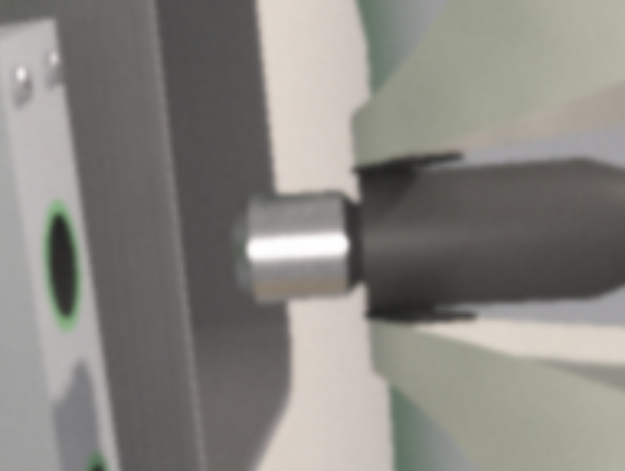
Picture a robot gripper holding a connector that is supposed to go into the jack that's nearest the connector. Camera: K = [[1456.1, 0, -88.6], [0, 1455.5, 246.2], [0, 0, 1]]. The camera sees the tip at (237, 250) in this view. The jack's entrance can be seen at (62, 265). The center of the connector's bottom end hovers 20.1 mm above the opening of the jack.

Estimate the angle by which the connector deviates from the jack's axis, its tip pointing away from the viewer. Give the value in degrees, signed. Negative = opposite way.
-5
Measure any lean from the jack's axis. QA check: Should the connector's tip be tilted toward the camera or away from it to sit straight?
The tip should be tilted 5° away from the camera.
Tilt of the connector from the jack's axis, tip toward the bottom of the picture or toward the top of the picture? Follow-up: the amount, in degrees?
1° up
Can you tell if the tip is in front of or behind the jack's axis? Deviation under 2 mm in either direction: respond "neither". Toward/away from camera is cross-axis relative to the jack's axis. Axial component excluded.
Behind
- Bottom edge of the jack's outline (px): (67, 319)
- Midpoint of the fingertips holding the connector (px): (383, 241)
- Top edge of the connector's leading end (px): (234, 213)
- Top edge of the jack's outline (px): (58, 212)
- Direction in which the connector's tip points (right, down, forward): [-0.96, 0.06, 0.28]
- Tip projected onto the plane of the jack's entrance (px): (71, 263)
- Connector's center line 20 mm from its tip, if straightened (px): (416, 236)
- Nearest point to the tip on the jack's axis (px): (231, 252)
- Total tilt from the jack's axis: 5°
